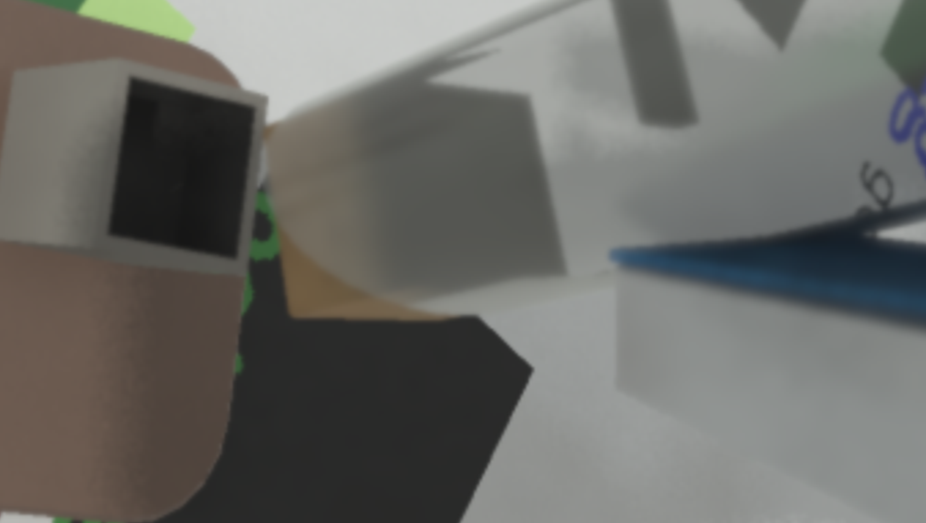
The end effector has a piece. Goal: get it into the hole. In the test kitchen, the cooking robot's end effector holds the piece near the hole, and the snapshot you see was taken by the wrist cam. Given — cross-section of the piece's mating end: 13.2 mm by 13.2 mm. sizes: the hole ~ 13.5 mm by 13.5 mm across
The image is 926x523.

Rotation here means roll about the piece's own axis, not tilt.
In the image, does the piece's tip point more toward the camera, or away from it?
Away

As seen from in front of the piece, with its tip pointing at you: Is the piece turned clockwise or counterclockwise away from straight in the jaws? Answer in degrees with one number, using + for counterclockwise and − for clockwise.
6

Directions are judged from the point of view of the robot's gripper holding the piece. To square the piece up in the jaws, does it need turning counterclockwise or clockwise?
Counterclockwise

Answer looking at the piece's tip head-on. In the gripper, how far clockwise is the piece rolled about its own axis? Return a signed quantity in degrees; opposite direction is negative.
-6

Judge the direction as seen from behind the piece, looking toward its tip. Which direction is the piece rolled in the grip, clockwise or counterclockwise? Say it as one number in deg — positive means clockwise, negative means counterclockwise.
6
